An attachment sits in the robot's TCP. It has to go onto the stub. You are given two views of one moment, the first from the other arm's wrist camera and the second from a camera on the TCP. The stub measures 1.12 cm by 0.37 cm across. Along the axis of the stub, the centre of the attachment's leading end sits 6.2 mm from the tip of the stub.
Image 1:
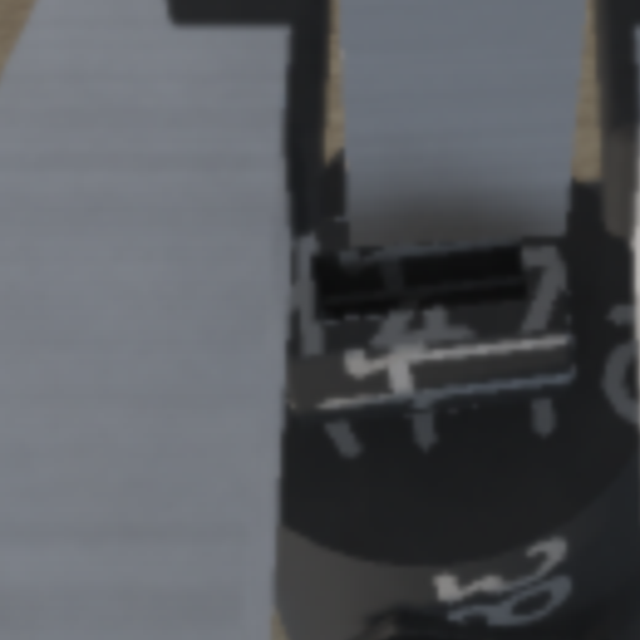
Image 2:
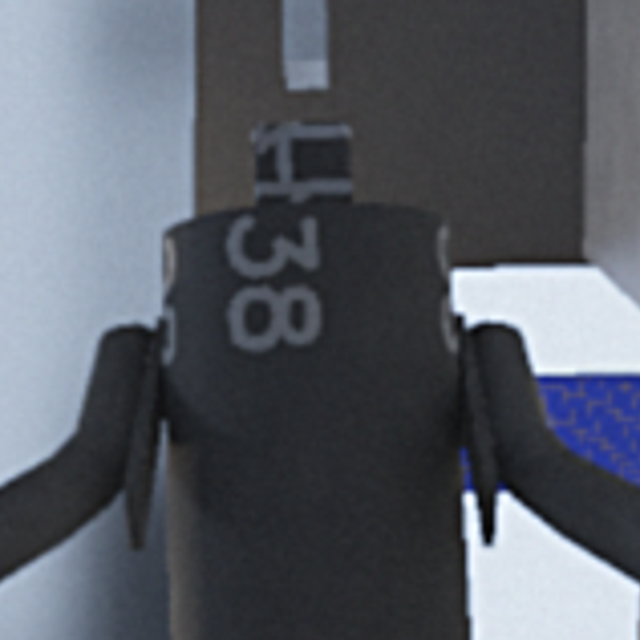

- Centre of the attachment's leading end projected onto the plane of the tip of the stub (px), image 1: (417, 221)
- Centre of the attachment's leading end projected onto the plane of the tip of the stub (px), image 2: (301, 79)
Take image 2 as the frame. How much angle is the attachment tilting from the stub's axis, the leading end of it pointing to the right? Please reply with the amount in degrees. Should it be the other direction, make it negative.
-1
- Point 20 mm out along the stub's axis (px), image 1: (451, 377)
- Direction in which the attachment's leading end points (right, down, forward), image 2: [-0.04, -0.92, 0.39]
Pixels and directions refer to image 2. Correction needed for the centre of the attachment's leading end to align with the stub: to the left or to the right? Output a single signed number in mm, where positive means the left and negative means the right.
-0.5
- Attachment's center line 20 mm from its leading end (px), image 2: (311, 360)
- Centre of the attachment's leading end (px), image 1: (417, 276)
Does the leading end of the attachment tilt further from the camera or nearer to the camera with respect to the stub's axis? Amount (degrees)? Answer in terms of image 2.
5° further
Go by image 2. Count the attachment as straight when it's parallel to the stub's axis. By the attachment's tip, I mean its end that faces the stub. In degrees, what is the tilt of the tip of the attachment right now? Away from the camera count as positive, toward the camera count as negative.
+5°
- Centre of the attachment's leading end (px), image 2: (302, 144)
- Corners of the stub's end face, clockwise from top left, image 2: (284, 61), (326, 60), (327, 87), (288, 88)
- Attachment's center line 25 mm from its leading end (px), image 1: (451, 453)
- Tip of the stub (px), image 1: (455, 209)
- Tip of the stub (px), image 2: (306, 75)
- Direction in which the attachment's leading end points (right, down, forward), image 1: [-0.07, -0.59, -0.80]
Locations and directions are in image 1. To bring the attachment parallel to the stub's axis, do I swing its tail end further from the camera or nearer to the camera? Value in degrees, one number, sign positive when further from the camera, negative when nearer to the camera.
-2
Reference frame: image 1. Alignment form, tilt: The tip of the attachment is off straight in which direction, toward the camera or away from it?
The tip is off straight by 2° toward the camera.
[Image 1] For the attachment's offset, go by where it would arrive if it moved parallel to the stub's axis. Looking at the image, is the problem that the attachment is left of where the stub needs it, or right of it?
It's left of it.
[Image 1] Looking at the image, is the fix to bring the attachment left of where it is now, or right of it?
The fix is to bring it right.
